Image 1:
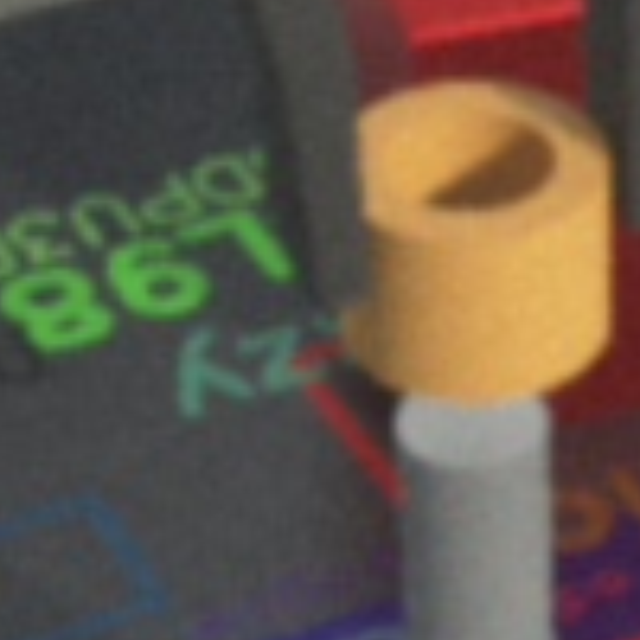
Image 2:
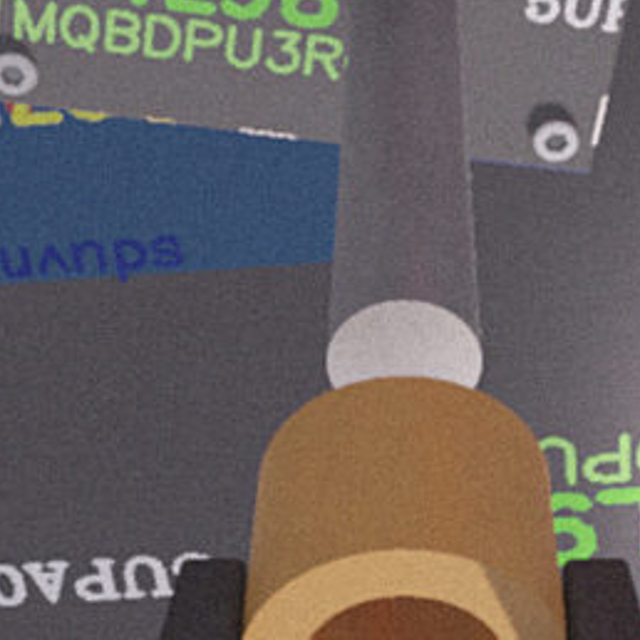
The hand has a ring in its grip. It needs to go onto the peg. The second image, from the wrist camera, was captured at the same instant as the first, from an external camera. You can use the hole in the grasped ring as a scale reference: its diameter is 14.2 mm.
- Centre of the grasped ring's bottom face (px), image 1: (476, 321)
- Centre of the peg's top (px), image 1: (472, 420)
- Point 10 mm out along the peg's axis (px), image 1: (468, 329)
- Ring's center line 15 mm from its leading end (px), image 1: (471, 177)
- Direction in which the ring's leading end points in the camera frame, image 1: [-0.08, 0.79, 0.60]
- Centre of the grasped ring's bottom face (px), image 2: (404, 486)
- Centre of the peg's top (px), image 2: (404, 362)
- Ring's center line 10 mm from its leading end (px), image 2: (404, 591)
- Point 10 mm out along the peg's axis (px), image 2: (404, 449)
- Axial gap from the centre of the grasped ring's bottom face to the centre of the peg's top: 12.1 mm
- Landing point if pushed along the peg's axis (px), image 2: (404, 378)
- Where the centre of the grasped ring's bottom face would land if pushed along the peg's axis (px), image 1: (479, 431)
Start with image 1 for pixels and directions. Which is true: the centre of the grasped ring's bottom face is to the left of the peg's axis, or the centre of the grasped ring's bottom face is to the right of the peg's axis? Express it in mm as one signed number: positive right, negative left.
+0.6
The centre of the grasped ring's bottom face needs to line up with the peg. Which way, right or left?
Left
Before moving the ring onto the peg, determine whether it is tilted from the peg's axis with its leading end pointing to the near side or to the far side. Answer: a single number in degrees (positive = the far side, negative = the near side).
0
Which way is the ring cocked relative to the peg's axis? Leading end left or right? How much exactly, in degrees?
0°
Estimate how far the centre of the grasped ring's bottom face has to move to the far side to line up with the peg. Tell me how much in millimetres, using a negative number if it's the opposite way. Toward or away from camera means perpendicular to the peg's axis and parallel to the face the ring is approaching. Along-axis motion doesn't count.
+1.6
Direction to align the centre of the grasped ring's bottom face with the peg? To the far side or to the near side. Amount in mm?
Far side, 1.6 mm
